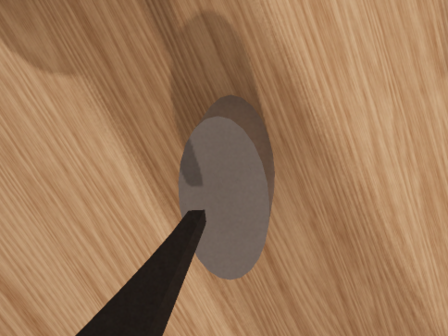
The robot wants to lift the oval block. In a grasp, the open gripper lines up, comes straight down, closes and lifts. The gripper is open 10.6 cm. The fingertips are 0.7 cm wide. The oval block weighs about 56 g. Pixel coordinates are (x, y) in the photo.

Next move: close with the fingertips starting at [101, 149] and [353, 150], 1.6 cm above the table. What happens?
It's held firmly, and lifts cleanly.
